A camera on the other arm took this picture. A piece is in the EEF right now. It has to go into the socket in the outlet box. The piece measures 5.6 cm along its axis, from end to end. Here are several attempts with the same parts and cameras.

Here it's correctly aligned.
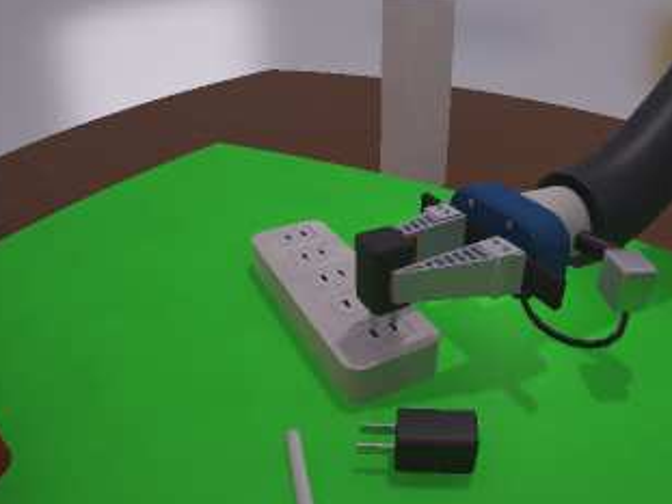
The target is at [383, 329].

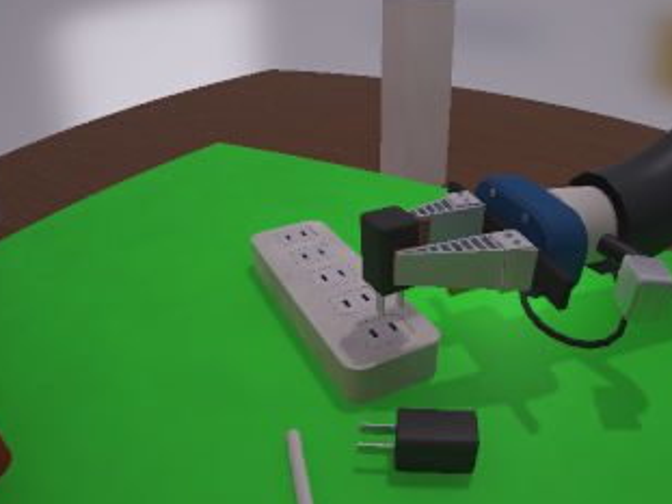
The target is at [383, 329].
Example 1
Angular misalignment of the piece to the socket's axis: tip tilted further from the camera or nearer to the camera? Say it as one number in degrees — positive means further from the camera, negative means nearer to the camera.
-2
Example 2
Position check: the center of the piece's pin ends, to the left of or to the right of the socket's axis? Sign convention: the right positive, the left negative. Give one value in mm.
3.8
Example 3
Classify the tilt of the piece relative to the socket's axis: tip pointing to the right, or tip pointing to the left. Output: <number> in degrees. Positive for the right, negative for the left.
1
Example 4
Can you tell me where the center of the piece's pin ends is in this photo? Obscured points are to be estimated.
[390, 309]
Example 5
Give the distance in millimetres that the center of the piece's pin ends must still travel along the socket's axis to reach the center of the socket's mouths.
12.6 mm

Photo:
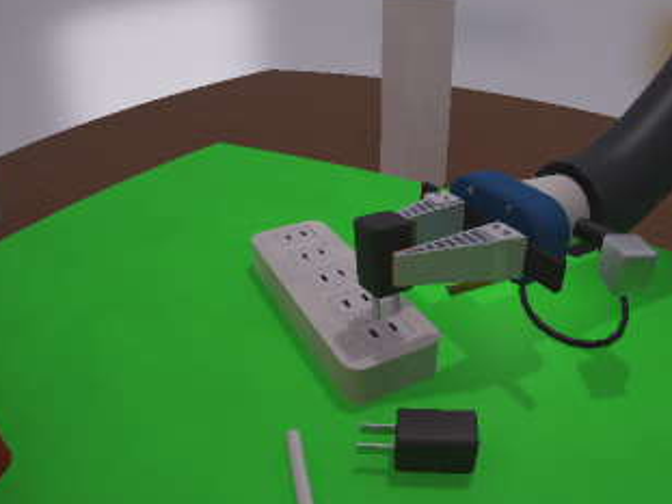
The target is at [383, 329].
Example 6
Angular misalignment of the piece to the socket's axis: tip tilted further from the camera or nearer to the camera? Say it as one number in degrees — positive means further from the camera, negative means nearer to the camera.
-6
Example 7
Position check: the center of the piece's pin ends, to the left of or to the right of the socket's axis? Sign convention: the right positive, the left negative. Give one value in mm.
1.9
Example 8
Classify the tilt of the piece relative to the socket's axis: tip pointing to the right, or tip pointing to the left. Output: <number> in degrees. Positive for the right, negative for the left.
3
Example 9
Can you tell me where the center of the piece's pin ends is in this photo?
[386, 314]
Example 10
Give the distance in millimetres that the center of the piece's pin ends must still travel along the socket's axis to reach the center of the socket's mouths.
9.9 mm

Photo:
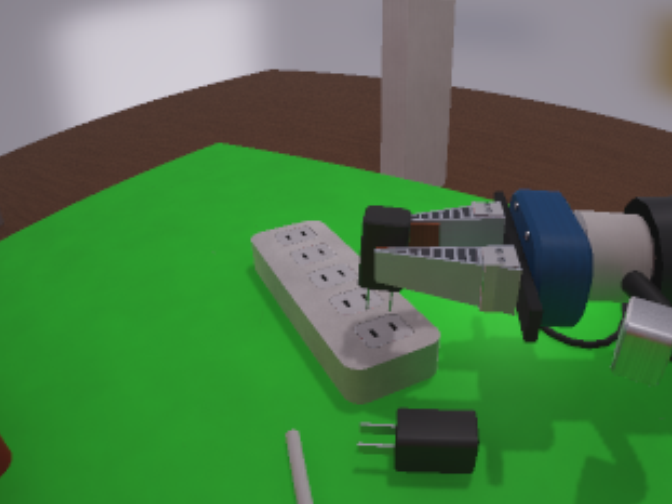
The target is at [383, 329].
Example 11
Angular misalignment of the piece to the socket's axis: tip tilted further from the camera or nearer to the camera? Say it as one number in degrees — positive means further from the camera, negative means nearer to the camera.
-3
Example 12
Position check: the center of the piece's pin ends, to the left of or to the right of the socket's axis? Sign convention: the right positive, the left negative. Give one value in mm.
-2.7
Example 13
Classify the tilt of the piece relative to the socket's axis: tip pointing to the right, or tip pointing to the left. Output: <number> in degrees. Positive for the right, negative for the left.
-5
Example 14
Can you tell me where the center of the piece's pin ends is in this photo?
[378, 308]
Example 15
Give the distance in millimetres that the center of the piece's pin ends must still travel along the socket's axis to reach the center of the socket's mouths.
12.6 mm

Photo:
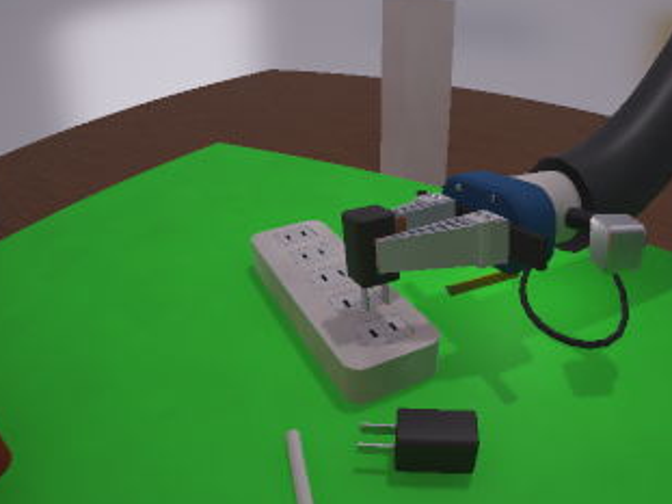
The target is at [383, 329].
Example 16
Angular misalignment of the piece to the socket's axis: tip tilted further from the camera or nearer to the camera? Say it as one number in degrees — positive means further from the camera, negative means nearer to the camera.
-8
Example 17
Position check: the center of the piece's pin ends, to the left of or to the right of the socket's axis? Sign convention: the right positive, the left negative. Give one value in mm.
-4.0
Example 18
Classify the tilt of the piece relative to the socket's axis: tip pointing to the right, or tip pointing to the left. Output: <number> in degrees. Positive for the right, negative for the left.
5
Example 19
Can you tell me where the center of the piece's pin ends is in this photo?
[376, 306]
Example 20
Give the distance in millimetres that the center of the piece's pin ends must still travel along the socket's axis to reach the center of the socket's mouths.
9.0 mm

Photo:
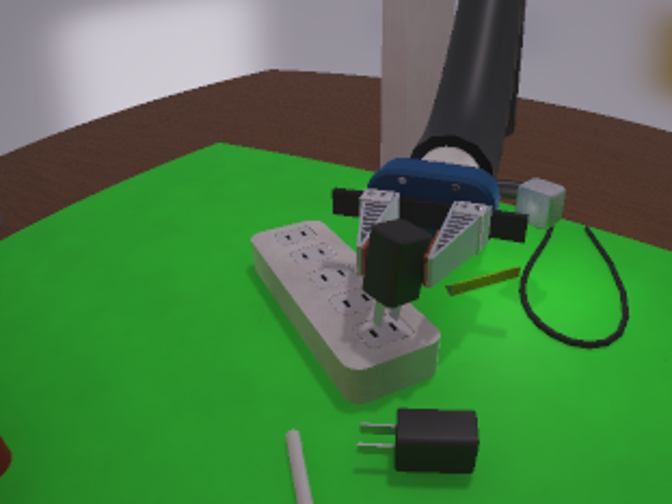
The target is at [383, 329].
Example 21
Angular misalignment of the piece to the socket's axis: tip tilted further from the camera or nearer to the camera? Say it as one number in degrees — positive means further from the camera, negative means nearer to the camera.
-3
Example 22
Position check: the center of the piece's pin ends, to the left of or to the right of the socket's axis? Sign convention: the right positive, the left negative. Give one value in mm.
1.1
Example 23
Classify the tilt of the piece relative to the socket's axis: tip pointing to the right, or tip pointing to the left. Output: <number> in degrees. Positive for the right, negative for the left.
-8
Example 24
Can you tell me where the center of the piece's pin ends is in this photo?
[385, 321]
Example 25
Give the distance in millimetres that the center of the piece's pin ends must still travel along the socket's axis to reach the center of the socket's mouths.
6.9 mm

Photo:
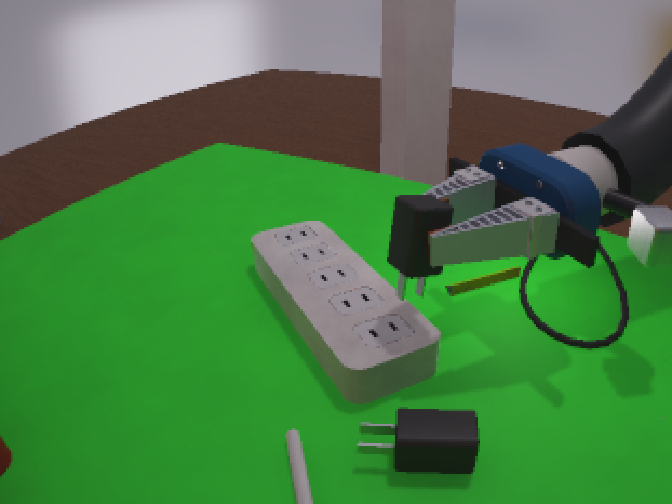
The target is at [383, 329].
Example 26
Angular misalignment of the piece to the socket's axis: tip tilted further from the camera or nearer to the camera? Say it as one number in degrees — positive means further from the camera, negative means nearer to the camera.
-7
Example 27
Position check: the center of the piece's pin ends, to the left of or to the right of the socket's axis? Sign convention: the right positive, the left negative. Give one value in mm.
14.3
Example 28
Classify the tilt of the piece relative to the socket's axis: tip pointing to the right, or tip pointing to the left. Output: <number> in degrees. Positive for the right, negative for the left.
-6
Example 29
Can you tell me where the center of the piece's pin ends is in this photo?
[409, 296]
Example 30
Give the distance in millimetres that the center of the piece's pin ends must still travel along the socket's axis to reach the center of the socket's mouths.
17.7 mm

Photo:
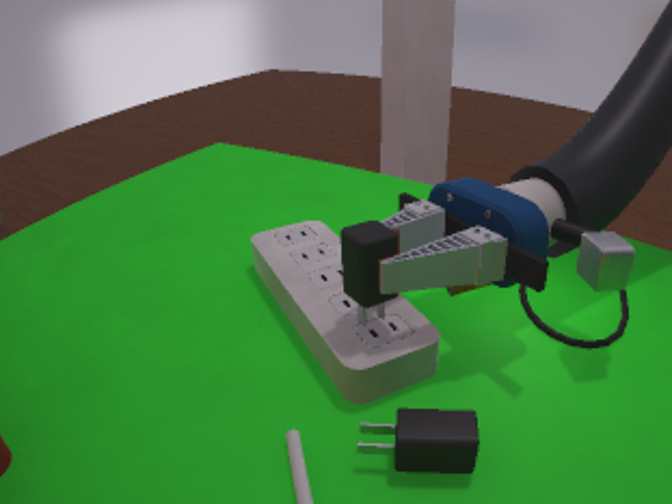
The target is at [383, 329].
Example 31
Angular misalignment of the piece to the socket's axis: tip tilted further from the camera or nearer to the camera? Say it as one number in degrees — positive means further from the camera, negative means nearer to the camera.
-3
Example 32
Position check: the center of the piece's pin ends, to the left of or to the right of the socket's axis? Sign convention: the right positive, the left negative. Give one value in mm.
-6.7
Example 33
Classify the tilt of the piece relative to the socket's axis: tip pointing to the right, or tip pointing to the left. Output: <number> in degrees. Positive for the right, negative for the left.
1
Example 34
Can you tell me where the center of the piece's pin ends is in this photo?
[371, 321]
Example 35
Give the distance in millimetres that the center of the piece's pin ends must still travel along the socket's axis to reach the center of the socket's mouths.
2.8 mm
